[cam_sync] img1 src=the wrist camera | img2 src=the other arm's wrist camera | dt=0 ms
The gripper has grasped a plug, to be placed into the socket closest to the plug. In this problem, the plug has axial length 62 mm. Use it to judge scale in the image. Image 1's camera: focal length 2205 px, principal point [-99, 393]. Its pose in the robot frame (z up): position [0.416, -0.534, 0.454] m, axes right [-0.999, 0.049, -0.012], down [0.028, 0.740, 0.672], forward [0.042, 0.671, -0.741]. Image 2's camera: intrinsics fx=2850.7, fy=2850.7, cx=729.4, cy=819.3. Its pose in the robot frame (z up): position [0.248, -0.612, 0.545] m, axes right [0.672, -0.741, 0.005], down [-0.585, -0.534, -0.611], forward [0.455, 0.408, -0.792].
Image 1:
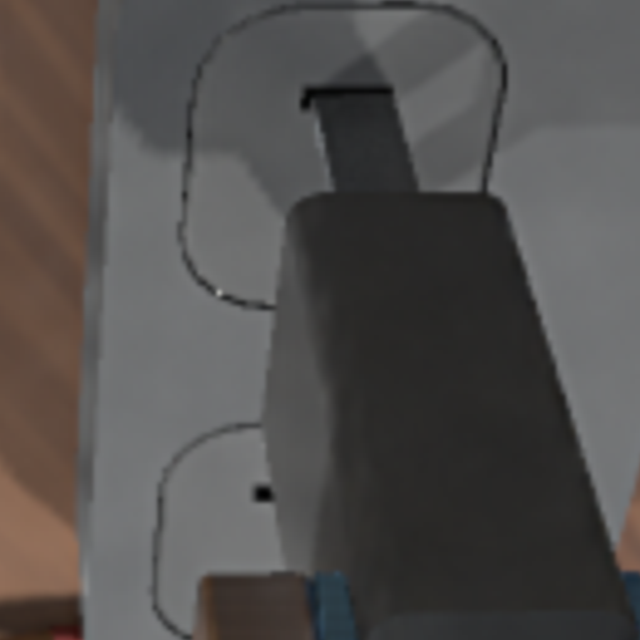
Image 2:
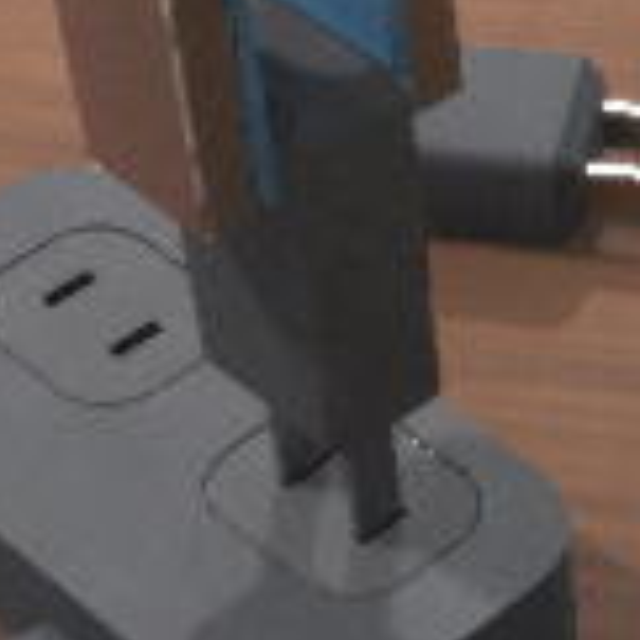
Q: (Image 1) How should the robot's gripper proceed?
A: It's lined up and straight, so slide it straight in.
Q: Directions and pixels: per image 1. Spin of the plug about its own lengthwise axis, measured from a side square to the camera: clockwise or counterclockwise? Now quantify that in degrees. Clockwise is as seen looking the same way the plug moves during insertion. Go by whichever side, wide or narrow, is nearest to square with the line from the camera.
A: Clockwise, 17°
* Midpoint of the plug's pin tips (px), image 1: [342, 165]
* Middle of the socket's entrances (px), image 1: [338, 164]
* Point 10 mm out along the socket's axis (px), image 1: [355, 241]
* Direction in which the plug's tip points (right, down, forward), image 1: [0.01, -0.67, 0.74]
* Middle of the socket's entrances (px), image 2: [342, 495]
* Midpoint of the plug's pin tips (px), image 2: [340, 495]
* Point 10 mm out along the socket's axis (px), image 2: [333, 432]
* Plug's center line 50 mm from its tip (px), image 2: [288, 144]
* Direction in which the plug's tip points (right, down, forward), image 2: [0.00, 0.61, 0.79]
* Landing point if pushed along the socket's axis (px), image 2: [340, 496]
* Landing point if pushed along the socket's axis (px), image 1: [342, 164]
